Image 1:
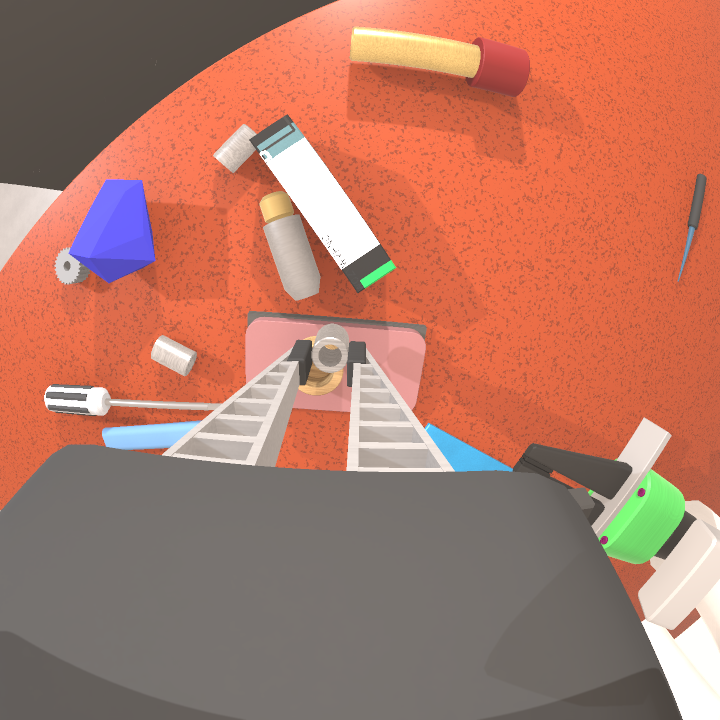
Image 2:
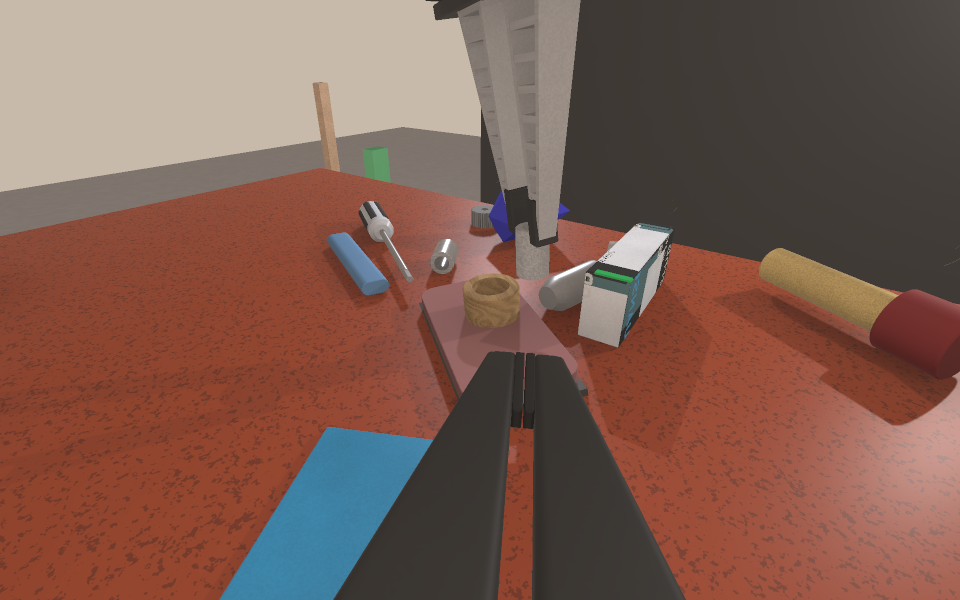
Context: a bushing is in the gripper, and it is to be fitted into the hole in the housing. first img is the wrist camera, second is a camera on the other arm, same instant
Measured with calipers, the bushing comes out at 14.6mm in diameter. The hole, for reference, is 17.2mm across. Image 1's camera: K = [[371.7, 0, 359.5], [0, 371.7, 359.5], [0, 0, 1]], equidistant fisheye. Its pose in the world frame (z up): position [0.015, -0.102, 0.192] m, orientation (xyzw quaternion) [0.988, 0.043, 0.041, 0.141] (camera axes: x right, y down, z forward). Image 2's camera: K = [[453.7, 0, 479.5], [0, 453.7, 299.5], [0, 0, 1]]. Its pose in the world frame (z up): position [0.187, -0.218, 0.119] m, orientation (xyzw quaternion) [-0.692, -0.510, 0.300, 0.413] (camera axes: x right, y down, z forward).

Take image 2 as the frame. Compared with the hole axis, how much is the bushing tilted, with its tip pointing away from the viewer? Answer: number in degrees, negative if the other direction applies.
-2.3
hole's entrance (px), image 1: [315, 371]
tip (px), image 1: [332, 339]
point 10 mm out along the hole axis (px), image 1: [314, 379]
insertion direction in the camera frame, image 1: [-0.06, -0.36, 0.93]
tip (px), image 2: [532, 273]
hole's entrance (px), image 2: [490, 286]
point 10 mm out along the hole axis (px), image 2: [489, 266]
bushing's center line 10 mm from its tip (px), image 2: [532, 252]
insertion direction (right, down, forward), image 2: [0.07, 0.86, 0.50]
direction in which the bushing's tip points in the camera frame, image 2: [0.06, 0.88, 0.46]
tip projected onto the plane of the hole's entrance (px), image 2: [532, 284]
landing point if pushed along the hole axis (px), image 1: [332, 335]
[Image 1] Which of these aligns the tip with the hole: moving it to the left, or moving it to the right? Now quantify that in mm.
left, 6.3 mm
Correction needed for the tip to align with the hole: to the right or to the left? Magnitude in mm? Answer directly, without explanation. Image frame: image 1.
left, 6.3 mm
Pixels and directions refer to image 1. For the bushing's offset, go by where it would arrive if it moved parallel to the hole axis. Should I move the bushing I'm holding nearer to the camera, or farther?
I should move it farther.
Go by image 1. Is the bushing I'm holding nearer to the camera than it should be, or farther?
It's nearer than it should be.
